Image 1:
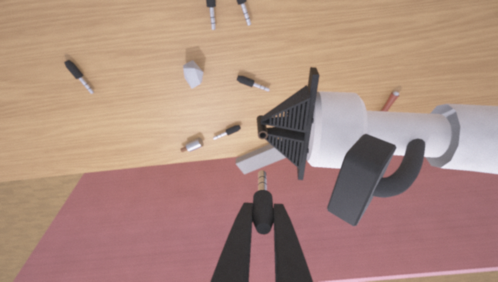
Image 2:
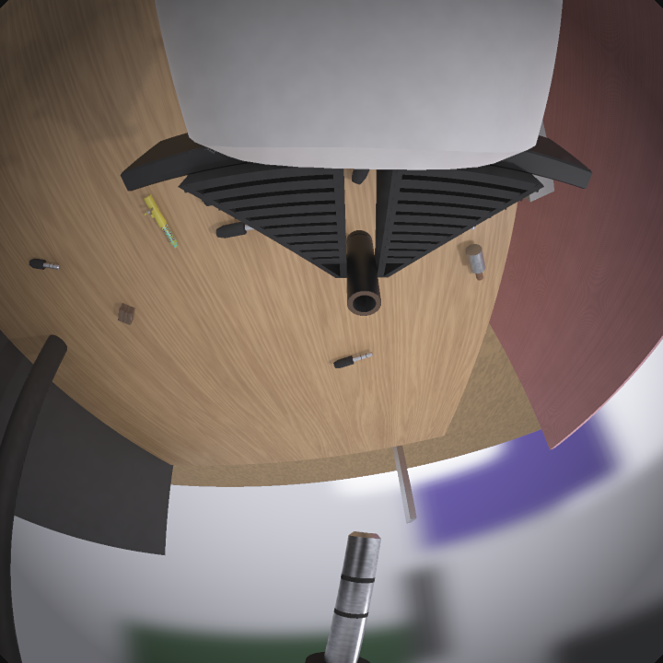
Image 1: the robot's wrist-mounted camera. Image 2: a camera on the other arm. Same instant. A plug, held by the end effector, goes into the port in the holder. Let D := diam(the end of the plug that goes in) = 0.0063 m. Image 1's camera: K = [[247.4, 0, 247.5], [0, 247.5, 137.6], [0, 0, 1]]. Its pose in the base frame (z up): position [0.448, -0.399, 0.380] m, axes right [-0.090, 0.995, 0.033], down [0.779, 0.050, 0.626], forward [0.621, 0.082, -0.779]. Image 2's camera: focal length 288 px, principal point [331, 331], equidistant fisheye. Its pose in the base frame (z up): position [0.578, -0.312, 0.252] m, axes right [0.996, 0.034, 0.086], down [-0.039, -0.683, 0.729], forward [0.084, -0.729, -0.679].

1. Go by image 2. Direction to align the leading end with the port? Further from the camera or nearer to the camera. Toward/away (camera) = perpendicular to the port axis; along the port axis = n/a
nearer
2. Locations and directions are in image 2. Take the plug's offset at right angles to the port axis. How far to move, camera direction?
4 mm toward the camera.
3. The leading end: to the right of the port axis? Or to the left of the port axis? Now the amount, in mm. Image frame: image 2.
1 mm left
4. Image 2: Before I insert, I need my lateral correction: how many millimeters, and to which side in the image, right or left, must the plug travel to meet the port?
1 mm, right
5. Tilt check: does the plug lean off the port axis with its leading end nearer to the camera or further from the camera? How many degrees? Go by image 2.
2.4° nearer
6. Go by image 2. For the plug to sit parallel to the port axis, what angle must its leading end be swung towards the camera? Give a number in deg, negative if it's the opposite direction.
-2.4
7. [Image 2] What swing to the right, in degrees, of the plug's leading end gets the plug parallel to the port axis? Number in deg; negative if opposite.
-8.1
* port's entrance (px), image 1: [262, 135]
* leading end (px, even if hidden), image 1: [262, 173]
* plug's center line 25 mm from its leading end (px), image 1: [262, 193]
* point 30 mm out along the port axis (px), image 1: [264, 153]
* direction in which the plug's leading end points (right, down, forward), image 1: [0.04, -0.41, 0.91]
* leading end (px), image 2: [365, 532]
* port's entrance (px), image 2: [364, 303]
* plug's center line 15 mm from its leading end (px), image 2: [353, 602]
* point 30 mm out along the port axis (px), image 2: [370, 399]
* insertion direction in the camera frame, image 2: [0.03, -0.75, 0.66]
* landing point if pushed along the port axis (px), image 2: [359, 314]
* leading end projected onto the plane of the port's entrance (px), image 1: [258, 134]
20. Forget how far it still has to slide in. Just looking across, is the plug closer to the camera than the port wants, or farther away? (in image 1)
closer
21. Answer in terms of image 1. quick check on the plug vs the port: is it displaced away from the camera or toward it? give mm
toward the camera, 2 mm
